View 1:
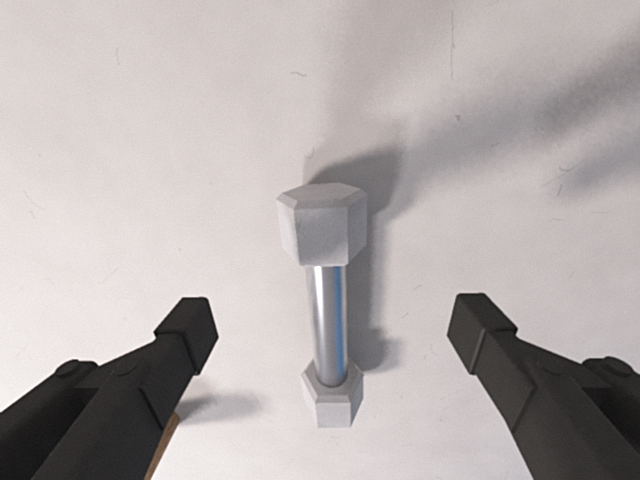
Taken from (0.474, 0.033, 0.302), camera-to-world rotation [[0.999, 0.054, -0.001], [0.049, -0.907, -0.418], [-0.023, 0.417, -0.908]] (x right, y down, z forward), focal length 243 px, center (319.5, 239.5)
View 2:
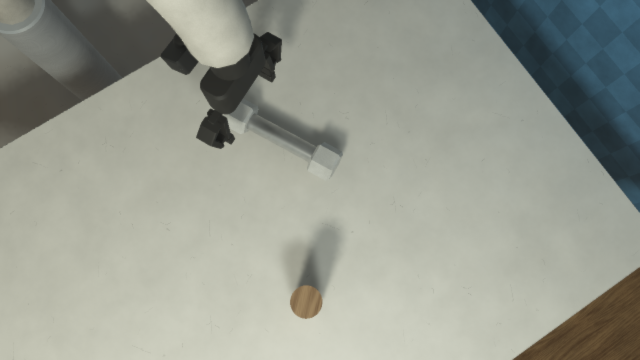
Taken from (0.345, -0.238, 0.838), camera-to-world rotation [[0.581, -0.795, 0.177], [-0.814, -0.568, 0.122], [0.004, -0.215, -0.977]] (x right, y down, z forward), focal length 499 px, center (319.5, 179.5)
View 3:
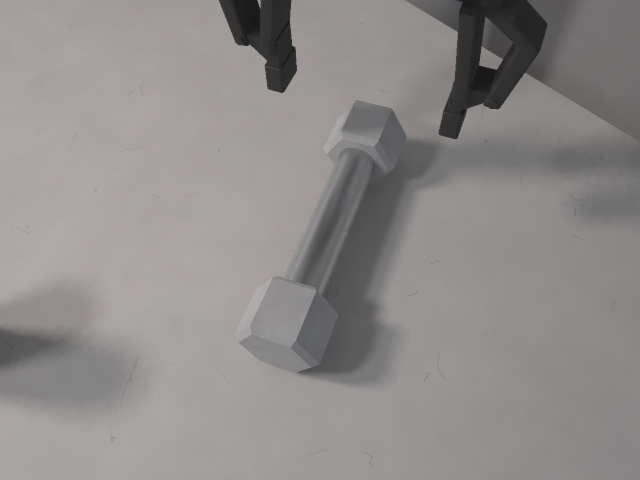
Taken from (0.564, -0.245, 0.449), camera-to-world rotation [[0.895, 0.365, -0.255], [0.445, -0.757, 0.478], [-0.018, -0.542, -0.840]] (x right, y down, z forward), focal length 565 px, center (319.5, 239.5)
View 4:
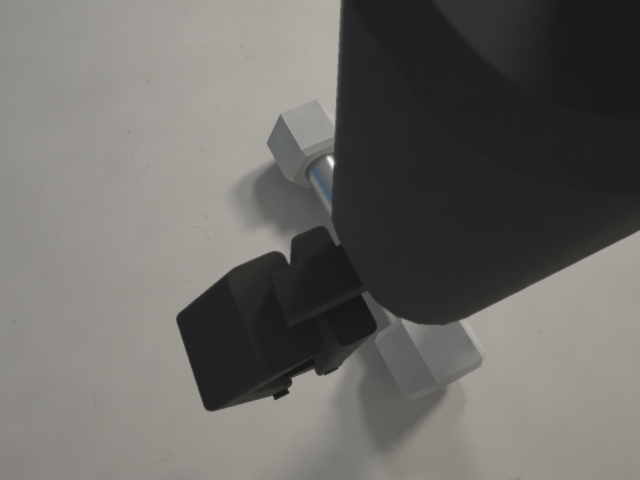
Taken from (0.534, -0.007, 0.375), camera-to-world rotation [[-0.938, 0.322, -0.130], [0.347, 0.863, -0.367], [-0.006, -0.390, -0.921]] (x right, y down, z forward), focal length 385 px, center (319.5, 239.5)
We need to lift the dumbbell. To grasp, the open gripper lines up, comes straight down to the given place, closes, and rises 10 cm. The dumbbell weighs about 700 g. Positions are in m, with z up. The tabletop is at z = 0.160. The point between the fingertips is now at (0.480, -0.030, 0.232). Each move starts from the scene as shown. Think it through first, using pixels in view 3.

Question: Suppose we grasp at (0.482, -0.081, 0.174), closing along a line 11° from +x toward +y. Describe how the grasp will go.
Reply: Open fingertips: (258, 216) and (401, 247)
Their height above the table: 0.014 m
Way in: clear.
The fingers overlap it by 0.018 m from their tips.
Width at the pads: 0.025 m
Once gripped, the pads press on it about 5° from head-on.
Weight: about 700 g
Center of mass: (330, 224), 0.001 m horizontally from the middle of where it's gripped
The pads can hold that.
Answer: It's held firmly, and lifts cleanly.

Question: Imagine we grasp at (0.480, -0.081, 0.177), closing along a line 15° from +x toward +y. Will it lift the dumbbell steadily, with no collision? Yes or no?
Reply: Open fingertips: (252, 217) and (399, 239)
Their height above the table: 0.017 m
Way in: clear.
The fingers overlap it by 0.015 m from their tips.
Width at the pads: 0.026 m
Once gripped, the pads press on it about 5° from head-on.
Weight: about 700 g
Center of mass: (330, 224), 0.001 m horizontally from the middle of where it's gripped
The pads can hold that.
Answer: Yes

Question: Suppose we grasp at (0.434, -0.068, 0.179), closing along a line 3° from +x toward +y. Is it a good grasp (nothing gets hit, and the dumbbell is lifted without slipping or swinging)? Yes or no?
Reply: Open fingertips: (204, 162) and (332, 205)
Their height above the table: 0.019 m
Way in: a finger hits the dumbbell at (332, 207).
Answer: No
